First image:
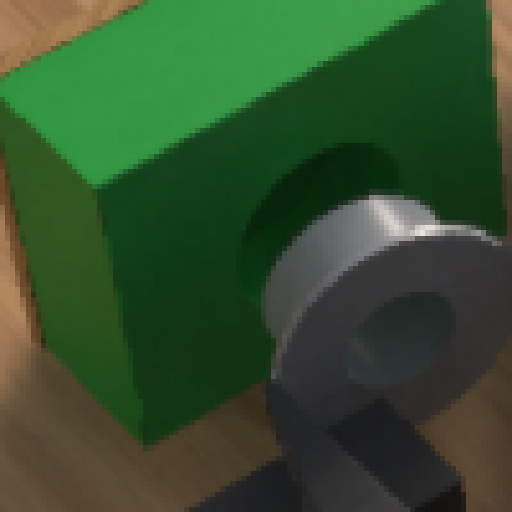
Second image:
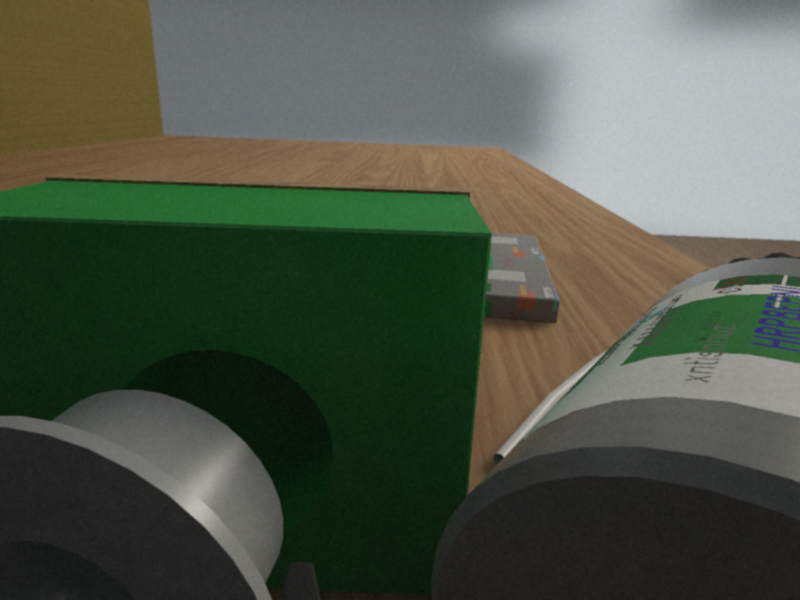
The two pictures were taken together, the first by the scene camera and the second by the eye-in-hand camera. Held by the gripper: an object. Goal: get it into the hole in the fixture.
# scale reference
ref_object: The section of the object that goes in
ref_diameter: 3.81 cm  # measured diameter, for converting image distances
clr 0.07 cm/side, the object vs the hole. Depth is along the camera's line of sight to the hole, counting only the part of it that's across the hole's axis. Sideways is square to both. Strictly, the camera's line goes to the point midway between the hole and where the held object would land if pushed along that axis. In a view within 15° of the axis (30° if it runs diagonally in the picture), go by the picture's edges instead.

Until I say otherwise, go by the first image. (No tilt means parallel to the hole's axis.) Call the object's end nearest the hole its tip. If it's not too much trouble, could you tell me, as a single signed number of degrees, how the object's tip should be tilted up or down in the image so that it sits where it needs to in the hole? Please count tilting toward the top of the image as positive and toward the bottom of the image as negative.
-8°
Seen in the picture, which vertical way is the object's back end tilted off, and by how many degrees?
Down, 8°
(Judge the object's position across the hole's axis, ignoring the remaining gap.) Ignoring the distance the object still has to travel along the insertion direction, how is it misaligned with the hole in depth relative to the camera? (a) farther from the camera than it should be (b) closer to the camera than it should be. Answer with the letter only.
b
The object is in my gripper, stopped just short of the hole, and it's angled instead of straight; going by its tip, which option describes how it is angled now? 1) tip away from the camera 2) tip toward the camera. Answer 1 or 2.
1
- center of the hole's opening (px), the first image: [321, 227]
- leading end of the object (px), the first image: [353, 275]
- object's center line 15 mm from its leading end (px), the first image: [389, 323]
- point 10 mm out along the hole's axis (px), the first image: [351, 255]
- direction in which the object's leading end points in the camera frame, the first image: [-0.55, -0.58, 0.60]
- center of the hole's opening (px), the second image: [222, 451]
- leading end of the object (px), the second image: [159, 504]
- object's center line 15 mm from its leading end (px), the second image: [89, 588]
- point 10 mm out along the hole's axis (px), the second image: [202, 488]
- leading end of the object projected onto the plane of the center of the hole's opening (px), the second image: [199, 439]
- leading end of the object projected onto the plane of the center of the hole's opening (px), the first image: [303, 228]
